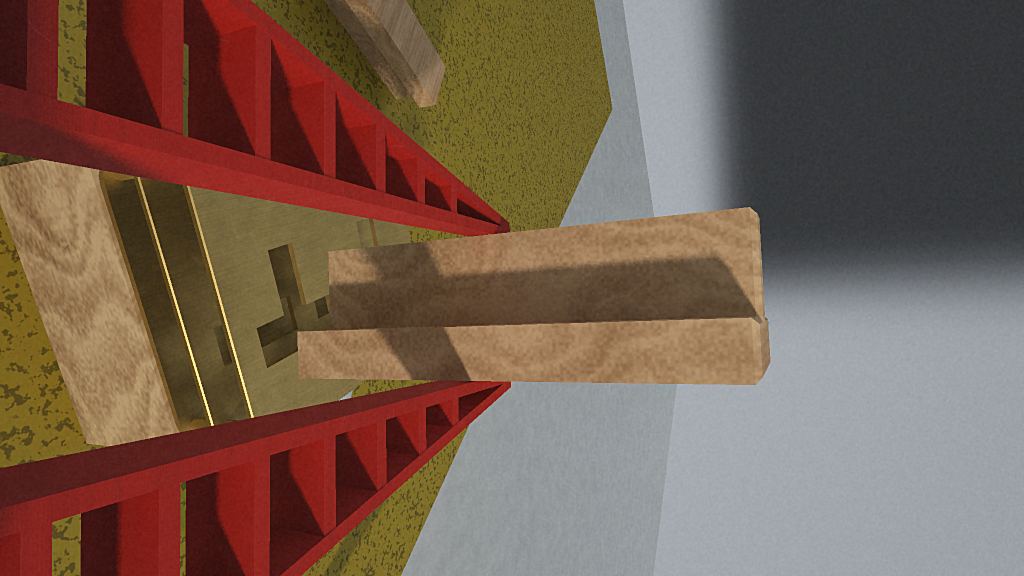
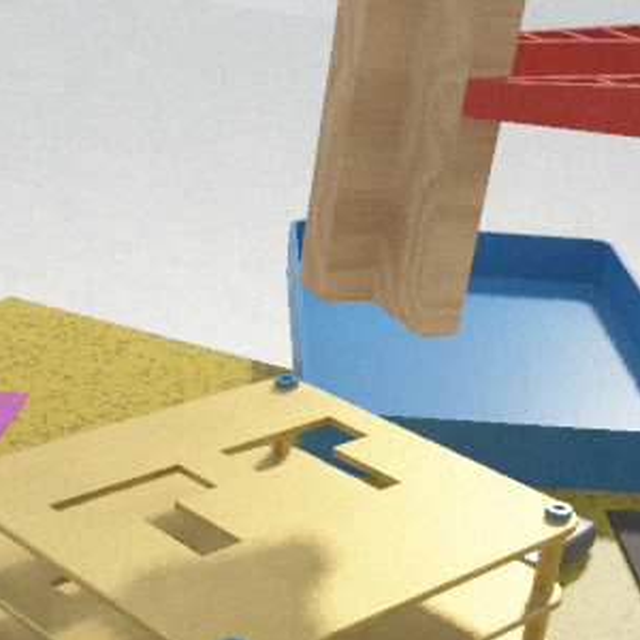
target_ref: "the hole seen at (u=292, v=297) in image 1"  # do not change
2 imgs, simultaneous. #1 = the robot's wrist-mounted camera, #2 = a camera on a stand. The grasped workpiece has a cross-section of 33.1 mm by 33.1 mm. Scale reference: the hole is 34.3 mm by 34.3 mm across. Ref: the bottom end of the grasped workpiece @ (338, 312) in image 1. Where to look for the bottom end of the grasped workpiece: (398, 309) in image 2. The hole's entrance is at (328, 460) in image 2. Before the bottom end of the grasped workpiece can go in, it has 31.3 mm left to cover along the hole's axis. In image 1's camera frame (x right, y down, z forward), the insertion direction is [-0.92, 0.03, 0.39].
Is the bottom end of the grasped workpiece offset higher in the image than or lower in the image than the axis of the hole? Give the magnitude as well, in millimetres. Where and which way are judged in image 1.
4.6 mm lower
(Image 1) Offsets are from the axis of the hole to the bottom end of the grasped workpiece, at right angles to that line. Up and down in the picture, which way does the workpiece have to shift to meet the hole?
Up
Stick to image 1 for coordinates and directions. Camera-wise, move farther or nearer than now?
Farther
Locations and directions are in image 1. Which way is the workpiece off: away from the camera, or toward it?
toward
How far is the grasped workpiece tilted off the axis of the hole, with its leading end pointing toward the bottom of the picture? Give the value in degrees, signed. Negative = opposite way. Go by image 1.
+1
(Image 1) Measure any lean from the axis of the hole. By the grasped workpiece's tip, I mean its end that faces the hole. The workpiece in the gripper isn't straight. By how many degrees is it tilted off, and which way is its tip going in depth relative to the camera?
3°, tip away from the camera
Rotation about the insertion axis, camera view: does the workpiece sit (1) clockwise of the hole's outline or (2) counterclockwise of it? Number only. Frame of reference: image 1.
1
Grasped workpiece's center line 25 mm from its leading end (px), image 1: (412, 308)
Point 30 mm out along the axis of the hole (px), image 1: (369, 295)
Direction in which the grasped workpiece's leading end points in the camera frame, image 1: [-0.90, 0.05, 0.43]
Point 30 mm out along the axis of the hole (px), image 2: (342, 329)
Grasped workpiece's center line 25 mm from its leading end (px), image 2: (419, 193)
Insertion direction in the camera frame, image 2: [-0.06, 0.85, 0.53]
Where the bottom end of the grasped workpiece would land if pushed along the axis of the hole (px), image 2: (381, 442)
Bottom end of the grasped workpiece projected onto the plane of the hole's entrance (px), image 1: (254, 313)
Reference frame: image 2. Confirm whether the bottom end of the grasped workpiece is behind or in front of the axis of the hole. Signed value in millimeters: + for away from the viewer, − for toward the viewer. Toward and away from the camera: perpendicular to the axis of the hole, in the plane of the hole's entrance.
+12.2
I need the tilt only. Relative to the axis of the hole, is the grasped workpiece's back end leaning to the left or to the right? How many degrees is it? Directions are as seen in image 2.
3 degrees right
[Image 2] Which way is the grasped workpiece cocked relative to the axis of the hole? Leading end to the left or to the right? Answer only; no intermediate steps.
Left
